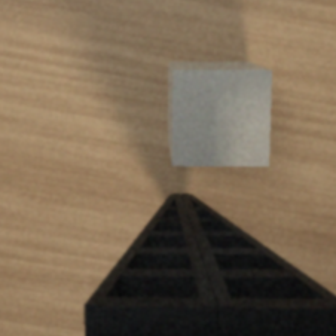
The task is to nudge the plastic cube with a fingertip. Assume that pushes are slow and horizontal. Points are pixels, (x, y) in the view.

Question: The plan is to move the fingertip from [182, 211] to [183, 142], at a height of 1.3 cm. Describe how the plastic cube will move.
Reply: It slides, and turns clockwise by about 15° (seen from above).

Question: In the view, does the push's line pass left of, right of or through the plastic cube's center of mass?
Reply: Left of it

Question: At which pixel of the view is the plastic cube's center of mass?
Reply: [214, 109]
